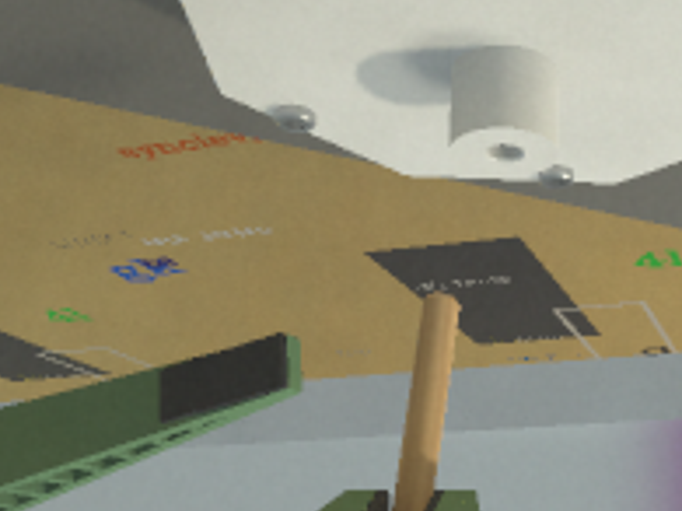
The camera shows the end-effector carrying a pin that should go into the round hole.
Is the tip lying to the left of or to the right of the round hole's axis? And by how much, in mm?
Left, 8.7 mm
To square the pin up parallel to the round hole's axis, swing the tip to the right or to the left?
Left
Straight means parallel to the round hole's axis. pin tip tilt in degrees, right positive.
6
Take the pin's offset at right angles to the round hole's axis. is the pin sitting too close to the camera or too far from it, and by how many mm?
too close to the camera, 13.3 mm
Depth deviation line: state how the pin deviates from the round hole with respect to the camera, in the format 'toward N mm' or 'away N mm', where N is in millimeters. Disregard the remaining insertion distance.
toward 13.3 mm
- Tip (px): (442, 297)
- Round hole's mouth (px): (504, 153)
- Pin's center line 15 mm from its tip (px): (427, 399)
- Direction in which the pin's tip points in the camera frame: [0.10, -0.95, 0.28]
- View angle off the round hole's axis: 64 degrees
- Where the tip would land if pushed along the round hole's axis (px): (447, 110)
